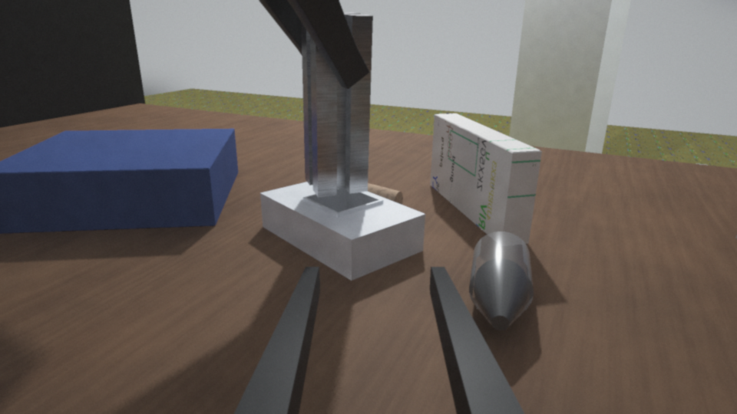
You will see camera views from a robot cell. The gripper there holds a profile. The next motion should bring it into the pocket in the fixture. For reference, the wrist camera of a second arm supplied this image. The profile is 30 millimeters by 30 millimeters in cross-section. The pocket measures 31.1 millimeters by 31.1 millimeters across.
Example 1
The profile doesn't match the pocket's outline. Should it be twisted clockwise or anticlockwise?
anticlockwise

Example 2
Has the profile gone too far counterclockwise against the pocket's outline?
No

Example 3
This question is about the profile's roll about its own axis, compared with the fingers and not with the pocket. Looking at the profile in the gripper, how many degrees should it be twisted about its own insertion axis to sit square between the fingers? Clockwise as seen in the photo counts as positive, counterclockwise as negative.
-5°

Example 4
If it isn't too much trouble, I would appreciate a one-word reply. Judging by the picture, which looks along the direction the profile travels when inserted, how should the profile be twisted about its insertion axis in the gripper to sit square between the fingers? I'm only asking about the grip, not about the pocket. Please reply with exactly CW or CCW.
CCW

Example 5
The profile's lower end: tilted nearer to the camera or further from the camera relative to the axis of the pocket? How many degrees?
Further, 3°

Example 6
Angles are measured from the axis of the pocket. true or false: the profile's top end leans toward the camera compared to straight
true

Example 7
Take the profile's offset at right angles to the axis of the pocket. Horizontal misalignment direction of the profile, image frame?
left

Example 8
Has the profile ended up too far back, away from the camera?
Yes

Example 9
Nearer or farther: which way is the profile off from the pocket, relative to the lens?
Farther

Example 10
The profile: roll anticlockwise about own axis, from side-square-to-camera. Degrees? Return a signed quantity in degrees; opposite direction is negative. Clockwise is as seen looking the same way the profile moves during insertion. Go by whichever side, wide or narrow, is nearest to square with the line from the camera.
17
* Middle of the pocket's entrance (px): (342, 198)
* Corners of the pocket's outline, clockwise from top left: (306, 197), (346, 186), (379, 199), (338, 212)
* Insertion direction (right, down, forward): [-0.01, 0.93, 0.36]
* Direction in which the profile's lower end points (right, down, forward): [-0.03, 0.91, 0.41]

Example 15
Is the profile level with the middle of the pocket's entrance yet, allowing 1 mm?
No
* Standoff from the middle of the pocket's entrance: 6.7 mm
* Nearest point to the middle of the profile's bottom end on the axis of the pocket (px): (342, 188)
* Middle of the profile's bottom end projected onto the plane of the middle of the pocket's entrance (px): (335, 195)
